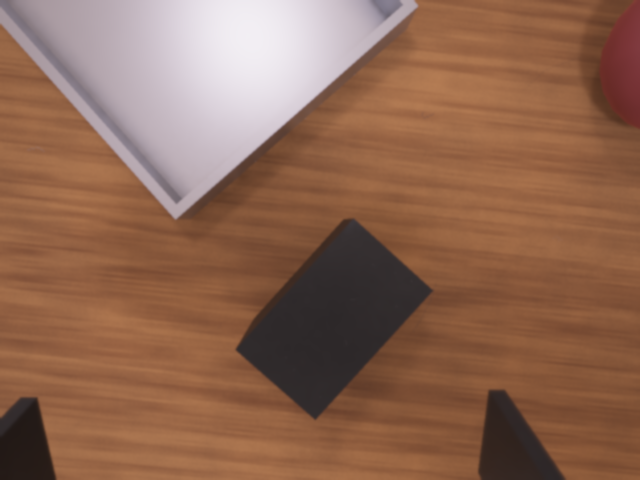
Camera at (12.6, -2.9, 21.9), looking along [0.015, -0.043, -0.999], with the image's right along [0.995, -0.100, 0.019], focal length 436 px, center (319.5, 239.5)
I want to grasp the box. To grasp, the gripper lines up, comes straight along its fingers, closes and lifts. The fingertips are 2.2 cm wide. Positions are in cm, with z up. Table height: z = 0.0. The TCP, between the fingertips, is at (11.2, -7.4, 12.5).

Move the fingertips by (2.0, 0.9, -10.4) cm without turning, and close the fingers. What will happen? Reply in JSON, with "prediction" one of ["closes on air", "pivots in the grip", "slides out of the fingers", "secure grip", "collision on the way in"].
{"prediction": "secure grip"}

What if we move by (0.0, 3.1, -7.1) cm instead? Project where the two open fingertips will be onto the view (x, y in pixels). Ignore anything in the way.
(154, 263) and (403, 261)
